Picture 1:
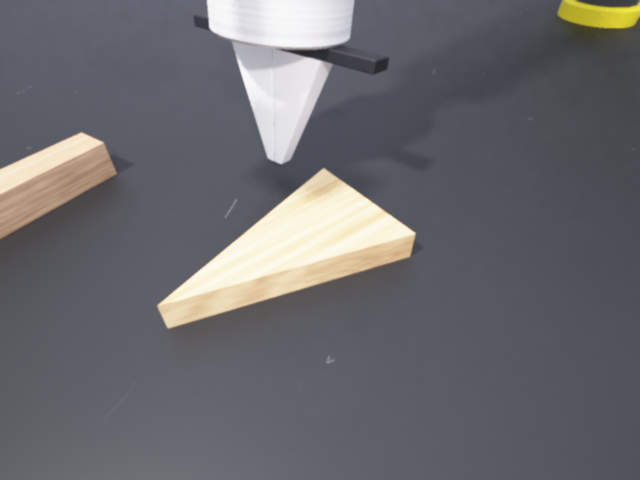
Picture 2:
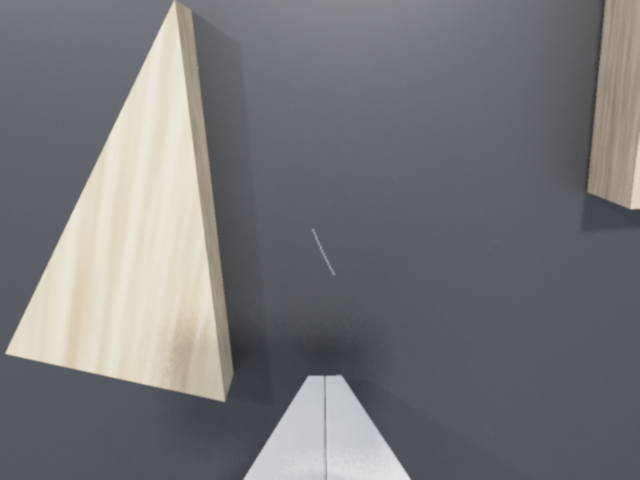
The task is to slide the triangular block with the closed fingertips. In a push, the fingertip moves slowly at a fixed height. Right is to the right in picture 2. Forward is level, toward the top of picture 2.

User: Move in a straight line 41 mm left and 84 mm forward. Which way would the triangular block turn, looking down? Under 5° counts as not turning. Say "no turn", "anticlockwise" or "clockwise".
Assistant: anticlockwise

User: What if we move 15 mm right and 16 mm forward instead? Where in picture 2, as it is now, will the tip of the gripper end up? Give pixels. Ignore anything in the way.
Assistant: [370, 342]
